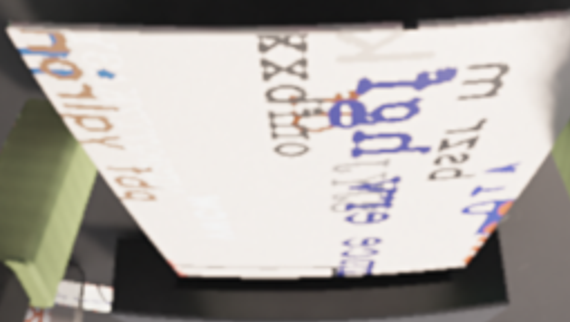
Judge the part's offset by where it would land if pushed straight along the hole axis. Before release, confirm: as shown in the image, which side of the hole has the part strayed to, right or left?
Right
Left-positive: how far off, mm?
-2.3 mm
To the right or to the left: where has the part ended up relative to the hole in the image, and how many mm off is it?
To the right, 2.3 mm
